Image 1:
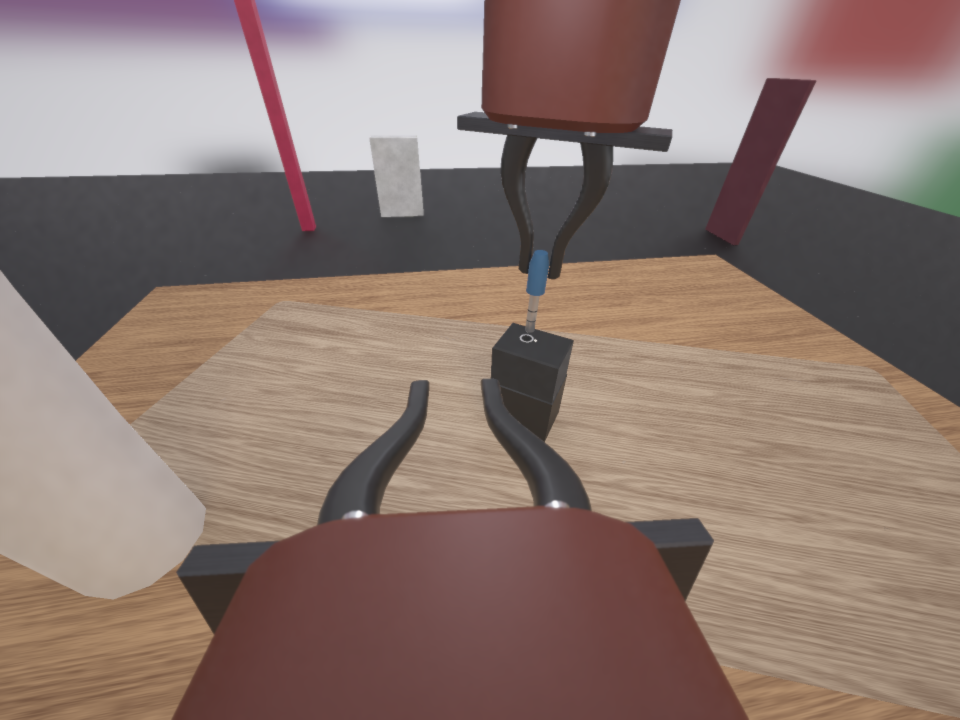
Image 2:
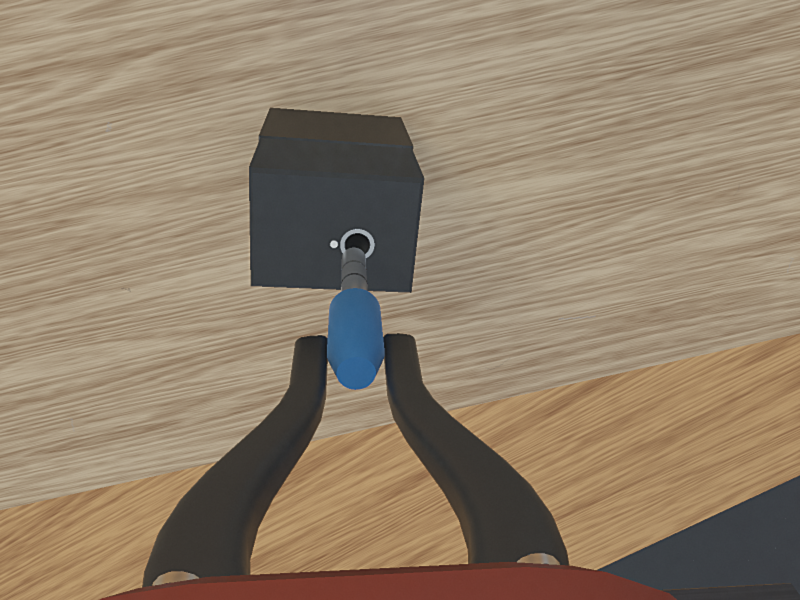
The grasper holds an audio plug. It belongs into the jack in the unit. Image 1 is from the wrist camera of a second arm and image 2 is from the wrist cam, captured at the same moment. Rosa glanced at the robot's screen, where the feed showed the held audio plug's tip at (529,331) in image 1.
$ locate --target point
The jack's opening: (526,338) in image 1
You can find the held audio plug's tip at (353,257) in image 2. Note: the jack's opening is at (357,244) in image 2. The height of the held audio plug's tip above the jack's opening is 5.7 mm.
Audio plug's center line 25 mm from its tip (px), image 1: (534,298)
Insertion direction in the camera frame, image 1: [-0.01, 0.77, 0.63]
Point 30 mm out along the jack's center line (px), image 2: (361,295)
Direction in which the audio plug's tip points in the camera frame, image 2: [-0.07, -0.47, 0.88]
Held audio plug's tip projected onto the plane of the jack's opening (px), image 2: (353,248)
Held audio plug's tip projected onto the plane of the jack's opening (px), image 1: (528,337)
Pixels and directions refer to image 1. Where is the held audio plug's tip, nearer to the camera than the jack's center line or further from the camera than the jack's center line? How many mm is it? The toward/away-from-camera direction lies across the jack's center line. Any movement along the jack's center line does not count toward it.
1 mm further
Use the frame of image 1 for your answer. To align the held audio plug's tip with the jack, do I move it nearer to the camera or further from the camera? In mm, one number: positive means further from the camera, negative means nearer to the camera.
-1
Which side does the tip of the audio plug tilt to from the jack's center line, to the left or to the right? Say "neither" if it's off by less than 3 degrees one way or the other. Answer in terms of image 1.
neither
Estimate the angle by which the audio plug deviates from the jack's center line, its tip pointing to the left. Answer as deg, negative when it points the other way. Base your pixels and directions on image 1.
1.2
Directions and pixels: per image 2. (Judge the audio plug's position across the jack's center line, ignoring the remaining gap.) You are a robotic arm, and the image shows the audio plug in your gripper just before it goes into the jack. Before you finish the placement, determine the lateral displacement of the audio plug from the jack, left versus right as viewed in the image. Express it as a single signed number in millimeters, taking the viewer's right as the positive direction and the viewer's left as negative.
-1 mm
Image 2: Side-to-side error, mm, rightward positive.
-1 mm
